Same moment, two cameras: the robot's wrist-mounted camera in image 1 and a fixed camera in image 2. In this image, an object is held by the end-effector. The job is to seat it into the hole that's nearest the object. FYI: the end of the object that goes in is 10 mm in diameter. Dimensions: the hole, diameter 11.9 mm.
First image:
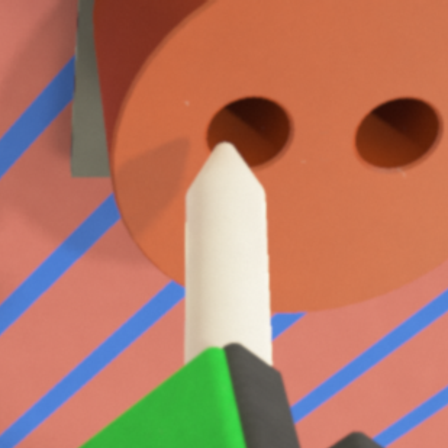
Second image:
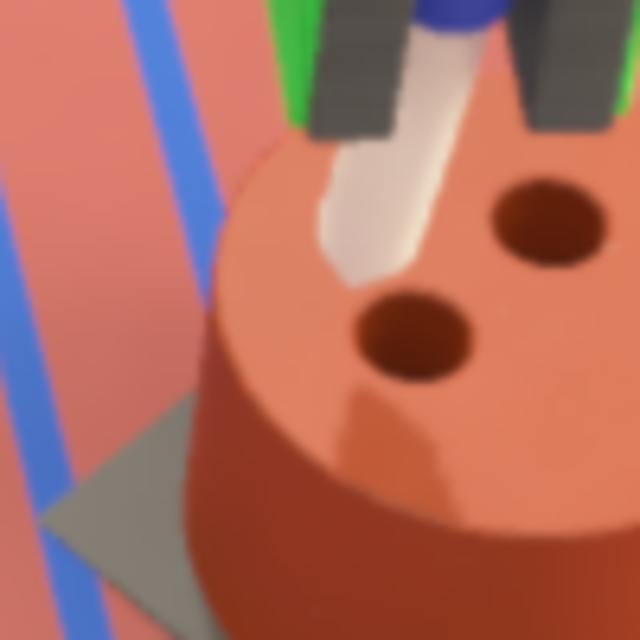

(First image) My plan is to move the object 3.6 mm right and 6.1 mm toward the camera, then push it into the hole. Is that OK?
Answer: Not yet. That move goes the wrong way. Tilt the object's back end 8° right and 7° toward the camera, pivoting on its leading end. Shift the object 3.6 mm right and 6.1 mm away from the camera. Then guide it straight in.
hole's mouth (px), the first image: (248, 135)
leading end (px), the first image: (224, 150)
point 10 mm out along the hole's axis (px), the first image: (259, 177)
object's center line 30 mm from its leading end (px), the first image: (227, 326)
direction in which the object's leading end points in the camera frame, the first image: [0.05, -0.82, 0.57]
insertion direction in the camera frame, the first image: [-0.05, -0.72, 0.69]
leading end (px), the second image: (354, 275)
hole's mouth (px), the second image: (413, 334)
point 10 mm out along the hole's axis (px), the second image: (424, 273)
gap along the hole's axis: 10.3 mm
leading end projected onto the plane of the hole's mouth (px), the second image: (343, 338)
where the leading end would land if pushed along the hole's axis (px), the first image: (214, 106)
